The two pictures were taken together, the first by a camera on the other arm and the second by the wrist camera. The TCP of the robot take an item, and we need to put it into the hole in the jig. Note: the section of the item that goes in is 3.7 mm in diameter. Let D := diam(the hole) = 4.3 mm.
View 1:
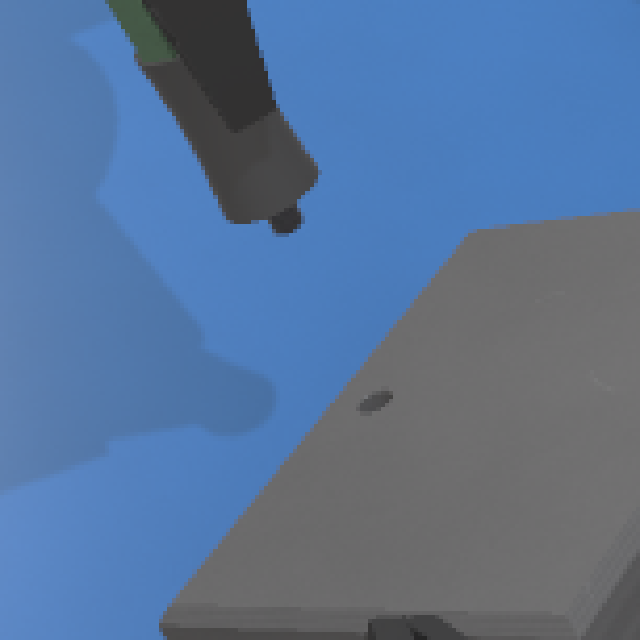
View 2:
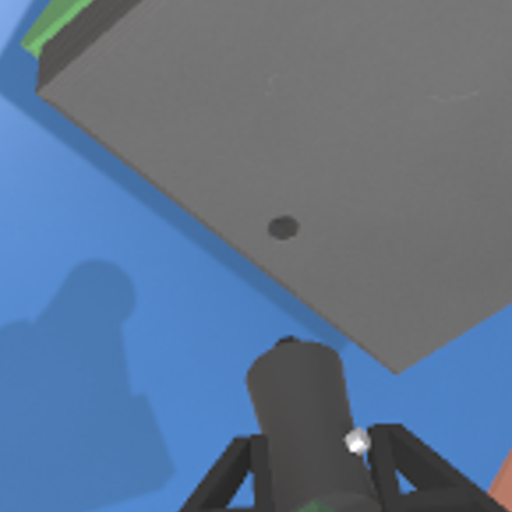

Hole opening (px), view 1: (374, 401)
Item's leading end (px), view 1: (289, 225)
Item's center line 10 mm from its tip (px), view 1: (250, 154)
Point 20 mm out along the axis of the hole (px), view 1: (296, 261)
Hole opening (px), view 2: (283, 229)
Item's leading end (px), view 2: (287, 346)
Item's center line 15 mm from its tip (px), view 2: (310, 442)
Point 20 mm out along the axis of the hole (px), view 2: (298, 333)
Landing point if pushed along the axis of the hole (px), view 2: (271, 222)
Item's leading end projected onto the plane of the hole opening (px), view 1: (380, 390)

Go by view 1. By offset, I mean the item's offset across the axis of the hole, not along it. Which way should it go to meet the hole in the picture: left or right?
Left

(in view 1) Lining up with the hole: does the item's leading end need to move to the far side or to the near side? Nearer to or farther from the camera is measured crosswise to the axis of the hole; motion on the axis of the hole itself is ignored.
Near side

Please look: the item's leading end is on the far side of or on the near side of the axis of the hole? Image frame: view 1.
Far side

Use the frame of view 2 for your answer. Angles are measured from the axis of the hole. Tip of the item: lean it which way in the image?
Right
